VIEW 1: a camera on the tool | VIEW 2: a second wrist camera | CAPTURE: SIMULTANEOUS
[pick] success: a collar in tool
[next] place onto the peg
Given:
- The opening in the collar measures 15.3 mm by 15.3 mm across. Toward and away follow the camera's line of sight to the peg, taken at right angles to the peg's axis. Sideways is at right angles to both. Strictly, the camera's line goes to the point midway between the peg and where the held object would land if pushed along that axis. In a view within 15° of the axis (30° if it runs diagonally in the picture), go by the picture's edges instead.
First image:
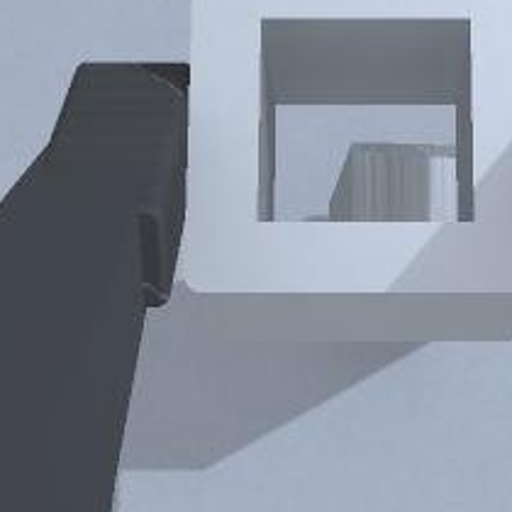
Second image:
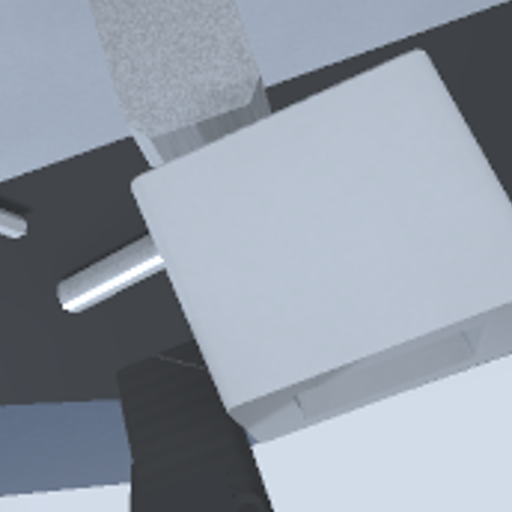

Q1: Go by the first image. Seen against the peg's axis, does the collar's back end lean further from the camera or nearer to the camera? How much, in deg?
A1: nearer, 3°

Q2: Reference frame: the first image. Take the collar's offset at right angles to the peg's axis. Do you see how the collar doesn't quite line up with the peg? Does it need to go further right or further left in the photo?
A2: It needs to go further right.
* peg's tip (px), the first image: (425, 208)
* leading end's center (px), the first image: (365, 191)
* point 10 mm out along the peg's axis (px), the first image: (442, 179)
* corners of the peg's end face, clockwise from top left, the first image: (372, 155), (476, 158), (478, 261), (372, 258)
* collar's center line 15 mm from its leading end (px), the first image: (365, 143)
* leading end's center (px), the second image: (283, 163)
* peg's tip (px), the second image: (206, 138)
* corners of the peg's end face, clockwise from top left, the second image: (150, 138), (249, 103), (260, 138), (168, 170)
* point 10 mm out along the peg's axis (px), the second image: (237, 233)
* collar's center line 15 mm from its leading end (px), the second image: (353, 306)
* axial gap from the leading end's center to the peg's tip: 4.8 mm
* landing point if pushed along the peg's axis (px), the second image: (267, 117)
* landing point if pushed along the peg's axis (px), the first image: (359, 205)

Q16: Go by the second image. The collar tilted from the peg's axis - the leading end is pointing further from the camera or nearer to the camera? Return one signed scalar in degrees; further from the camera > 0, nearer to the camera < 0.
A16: 0
